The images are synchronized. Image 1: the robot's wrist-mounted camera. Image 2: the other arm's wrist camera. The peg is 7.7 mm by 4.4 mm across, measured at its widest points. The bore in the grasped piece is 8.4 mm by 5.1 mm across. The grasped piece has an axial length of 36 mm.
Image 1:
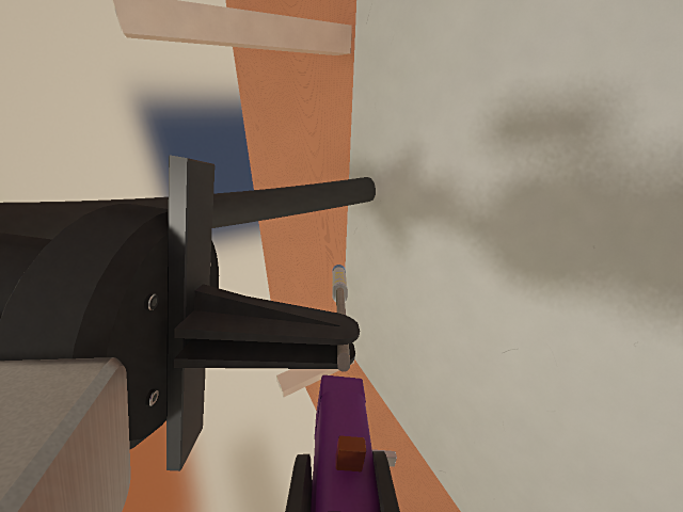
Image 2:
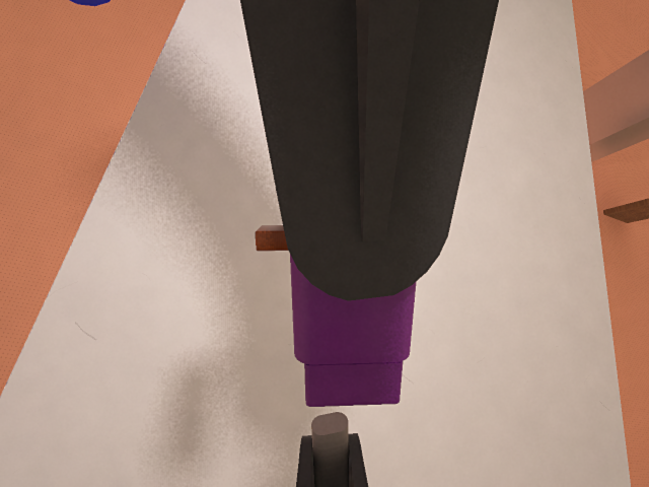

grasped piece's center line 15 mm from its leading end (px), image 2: (350, 306)
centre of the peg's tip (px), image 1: (343, 362)
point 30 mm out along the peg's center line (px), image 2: (325, 290)
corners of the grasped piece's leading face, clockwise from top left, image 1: (321, 373), (363, 377), (355, 419), (315, 416)
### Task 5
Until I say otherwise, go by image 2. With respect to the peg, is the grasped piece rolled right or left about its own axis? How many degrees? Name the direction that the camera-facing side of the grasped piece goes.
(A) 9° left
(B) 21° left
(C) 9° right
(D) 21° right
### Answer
A
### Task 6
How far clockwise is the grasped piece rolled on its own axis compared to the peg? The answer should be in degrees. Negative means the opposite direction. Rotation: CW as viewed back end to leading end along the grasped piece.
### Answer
9
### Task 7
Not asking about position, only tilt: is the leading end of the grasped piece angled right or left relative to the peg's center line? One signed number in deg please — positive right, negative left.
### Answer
-1
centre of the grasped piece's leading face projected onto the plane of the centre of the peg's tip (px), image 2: (349, 428)
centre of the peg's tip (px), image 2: (329, 423)
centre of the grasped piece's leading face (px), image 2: (348, 377)
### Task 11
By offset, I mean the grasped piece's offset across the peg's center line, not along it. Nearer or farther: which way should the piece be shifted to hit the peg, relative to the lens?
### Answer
Farther
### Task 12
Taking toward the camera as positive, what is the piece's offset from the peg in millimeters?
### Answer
1.1 mm
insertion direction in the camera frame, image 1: [-0.03, -0.24, 0.97]
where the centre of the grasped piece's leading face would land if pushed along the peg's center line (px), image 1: (338, 371)
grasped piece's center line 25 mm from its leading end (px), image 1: (341, 484)
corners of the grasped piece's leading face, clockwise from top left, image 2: (307, 356), (382, 354), (401, 405), (305, 408)
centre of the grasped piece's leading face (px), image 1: (338, 397)
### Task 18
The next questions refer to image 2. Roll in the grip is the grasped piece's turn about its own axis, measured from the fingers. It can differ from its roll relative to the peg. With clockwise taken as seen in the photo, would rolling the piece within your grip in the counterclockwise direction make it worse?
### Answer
No
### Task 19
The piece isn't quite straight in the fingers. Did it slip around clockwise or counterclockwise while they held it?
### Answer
It slipped around clockwise, 9 degrees.
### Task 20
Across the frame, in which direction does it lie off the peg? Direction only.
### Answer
right
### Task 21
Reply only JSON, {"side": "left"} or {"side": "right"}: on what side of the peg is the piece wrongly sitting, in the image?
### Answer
{"side": "right"}
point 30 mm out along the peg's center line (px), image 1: (347, 439)
